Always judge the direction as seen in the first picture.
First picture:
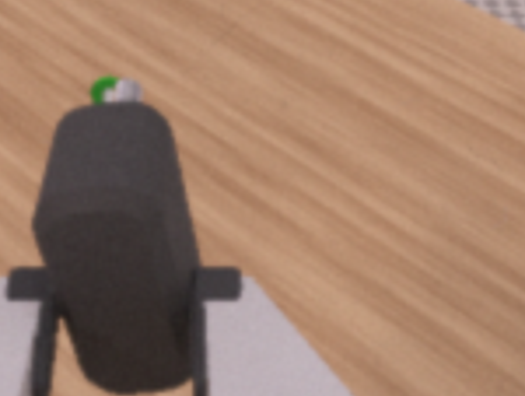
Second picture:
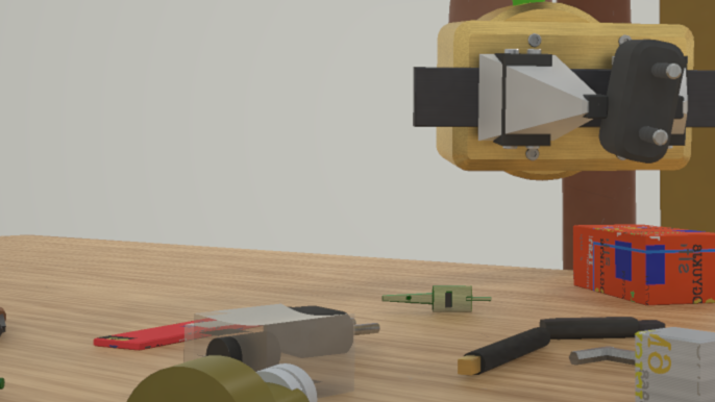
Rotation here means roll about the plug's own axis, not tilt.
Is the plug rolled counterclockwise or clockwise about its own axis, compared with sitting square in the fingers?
counterclockwise
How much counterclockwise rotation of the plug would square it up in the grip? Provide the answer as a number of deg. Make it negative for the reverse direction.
-10
